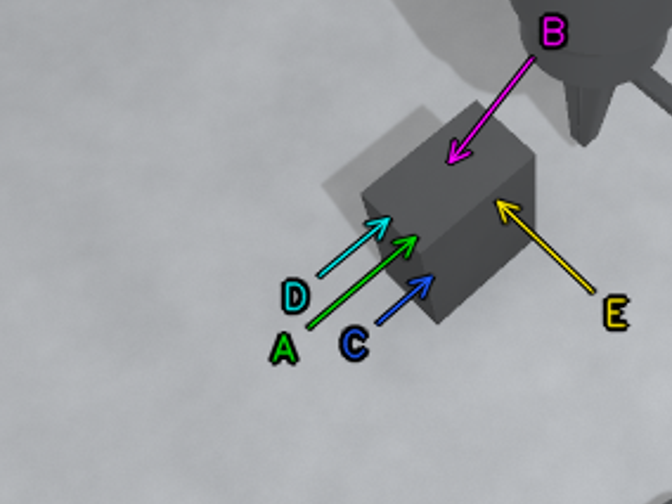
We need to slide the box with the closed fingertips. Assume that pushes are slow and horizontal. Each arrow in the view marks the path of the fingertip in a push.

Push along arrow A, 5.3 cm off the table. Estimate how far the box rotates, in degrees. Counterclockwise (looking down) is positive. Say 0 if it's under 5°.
0
